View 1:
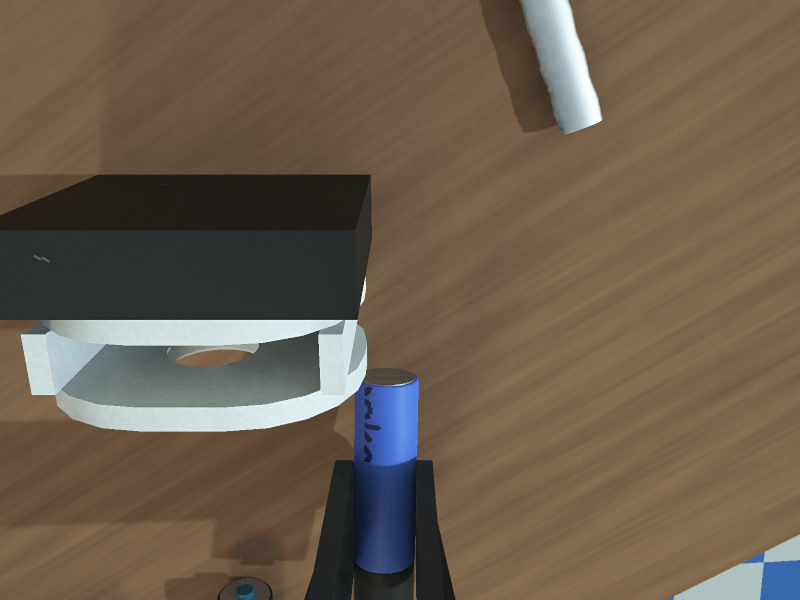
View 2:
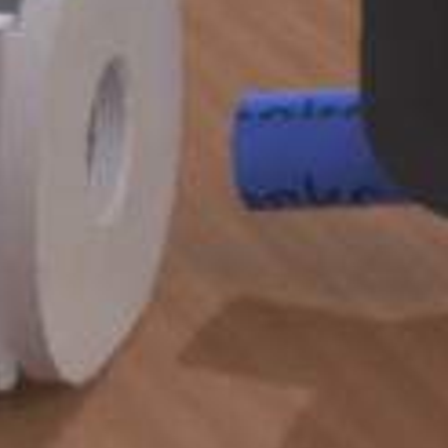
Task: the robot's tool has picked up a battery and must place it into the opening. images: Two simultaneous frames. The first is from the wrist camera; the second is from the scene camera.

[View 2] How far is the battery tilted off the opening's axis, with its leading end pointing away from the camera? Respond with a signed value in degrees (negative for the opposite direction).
4

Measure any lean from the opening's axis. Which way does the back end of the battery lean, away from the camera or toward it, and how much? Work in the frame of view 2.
Toward the camera, 4 degrees.

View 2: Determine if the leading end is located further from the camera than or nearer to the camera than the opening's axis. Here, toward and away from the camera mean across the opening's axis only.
Further

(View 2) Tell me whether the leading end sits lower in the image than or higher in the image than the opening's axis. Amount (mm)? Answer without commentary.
0.1 mm lower

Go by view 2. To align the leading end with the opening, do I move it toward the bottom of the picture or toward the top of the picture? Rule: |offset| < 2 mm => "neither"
neither

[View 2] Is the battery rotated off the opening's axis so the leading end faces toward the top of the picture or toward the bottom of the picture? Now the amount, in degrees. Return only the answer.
7 deg down

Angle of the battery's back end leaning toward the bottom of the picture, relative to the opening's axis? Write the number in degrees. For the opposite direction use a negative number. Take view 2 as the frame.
-7

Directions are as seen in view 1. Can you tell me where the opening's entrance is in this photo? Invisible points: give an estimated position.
(215, 368)

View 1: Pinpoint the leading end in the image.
(386, 376)

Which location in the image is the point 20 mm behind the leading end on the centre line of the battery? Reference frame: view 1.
(385, 490)

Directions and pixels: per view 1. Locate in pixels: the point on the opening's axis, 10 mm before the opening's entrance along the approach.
(221, 427)

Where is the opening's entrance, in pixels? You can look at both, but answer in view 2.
(111, 140)

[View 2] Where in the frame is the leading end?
(246, 153)

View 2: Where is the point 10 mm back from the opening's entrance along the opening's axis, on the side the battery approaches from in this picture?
(225, 151)

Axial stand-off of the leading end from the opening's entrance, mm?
5.3 mm

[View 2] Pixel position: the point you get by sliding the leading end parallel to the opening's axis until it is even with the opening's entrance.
(189, 148)

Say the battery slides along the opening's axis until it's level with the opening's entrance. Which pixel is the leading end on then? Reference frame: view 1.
(386, 346)

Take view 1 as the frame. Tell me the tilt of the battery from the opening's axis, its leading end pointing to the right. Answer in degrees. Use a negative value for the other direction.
2

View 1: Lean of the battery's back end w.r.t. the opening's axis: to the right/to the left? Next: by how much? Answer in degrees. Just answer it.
2 deg left

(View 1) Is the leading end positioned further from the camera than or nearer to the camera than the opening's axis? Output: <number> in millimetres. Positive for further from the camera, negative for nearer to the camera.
4.6

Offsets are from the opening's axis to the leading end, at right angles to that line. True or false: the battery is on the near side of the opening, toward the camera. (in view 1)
False
